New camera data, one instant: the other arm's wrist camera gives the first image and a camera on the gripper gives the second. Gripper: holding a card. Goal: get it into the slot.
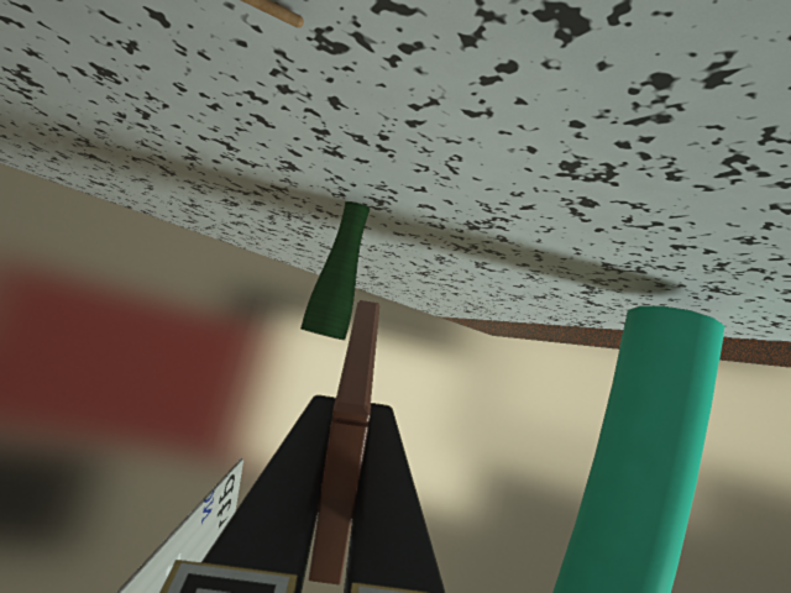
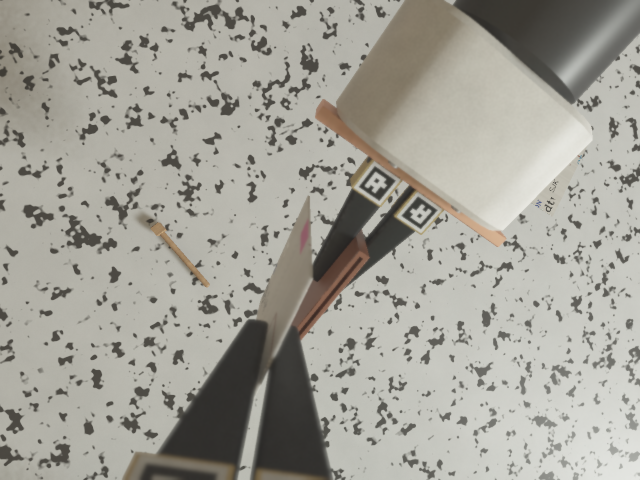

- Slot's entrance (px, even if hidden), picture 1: (339, 484)
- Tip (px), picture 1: (188, 516)
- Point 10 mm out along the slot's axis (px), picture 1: (334, 517)
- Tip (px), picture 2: (284, 250)
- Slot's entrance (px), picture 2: (327, 299)
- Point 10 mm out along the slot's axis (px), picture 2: (327, 311)
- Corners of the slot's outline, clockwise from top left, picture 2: (359, 257), (362, 259), (297, 338), (294, 337)
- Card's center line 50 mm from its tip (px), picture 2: (276, 302)
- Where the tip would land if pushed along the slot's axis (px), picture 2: (284, 246)
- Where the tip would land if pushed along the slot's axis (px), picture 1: (189, 501)

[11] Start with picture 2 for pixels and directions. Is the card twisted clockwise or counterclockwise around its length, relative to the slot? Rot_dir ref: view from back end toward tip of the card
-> Counterclockwise

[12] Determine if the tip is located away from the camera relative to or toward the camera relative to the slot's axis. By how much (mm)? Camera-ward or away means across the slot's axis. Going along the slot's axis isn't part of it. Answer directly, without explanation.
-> Toward, 27.7 mm

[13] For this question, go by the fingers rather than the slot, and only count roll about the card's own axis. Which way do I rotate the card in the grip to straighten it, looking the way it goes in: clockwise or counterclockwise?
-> counterclockwise

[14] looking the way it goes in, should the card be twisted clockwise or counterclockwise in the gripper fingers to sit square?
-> counterclockwise

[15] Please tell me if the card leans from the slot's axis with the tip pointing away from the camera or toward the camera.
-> Away

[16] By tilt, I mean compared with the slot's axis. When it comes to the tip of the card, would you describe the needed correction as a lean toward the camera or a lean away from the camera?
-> Toward
